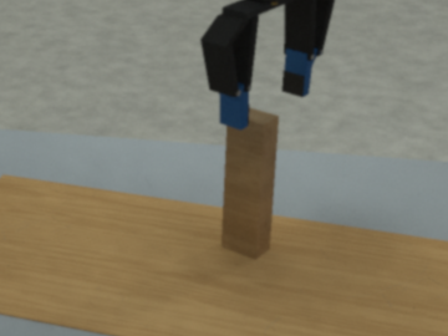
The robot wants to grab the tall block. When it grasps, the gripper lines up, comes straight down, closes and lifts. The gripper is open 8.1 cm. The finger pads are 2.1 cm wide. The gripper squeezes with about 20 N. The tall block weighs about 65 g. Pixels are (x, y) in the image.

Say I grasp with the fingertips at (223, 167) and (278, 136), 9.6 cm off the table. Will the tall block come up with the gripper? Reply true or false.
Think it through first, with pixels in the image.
Way in: clear.
The fingers overlap it by 3.3 cm from their tips.
Width at the pads: 2.4 cm
Once gripped, the pads press on it head-on.
Weight: about 65 g
Center of mass: (249, 183), 0.2 cm horizontally from the middle of where it's gripped
The pads can hold that.
Answer: true
